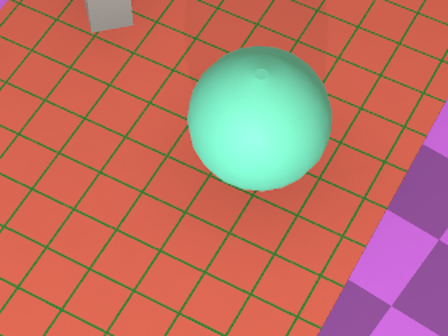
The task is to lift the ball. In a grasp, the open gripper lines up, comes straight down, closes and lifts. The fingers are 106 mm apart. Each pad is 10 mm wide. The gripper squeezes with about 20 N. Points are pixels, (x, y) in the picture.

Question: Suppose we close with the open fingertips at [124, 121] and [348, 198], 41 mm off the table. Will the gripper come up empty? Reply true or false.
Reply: true
